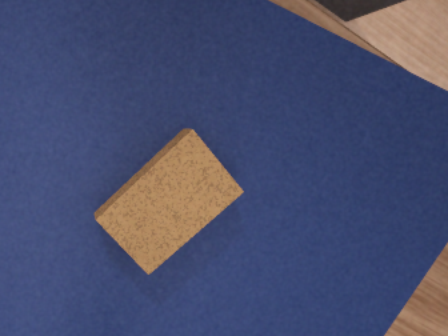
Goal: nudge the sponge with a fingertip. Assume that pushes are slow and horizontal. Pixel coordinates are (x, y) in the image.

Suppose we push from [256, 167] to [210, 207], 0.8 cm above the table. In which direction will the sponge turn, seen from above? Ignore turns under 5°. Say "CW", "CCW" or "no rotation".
CW
